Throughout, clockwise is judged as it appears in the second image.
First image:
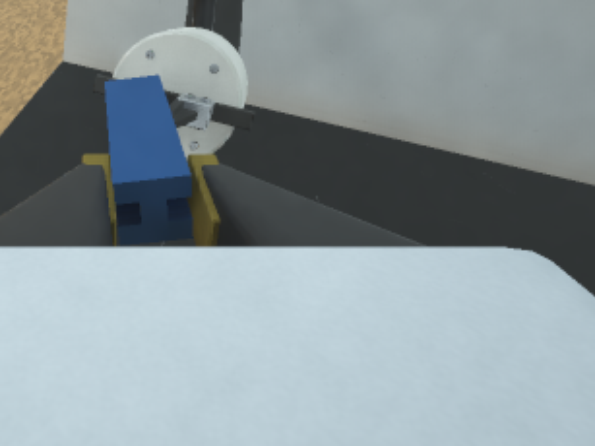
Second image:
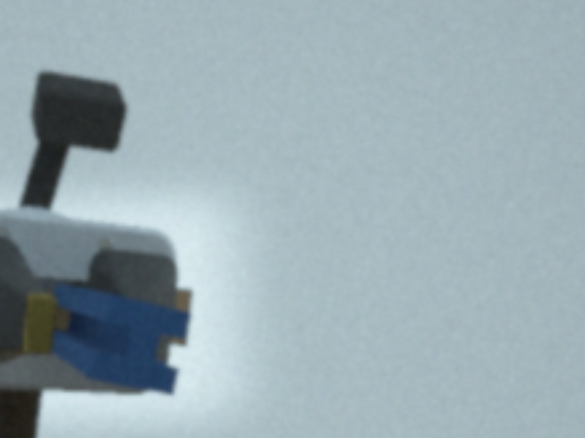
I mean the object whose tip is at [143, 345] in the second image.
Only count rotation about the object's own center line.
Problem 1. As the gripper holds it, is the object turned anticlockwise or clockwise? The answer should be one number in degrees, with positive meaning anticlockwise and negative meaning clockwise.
-8
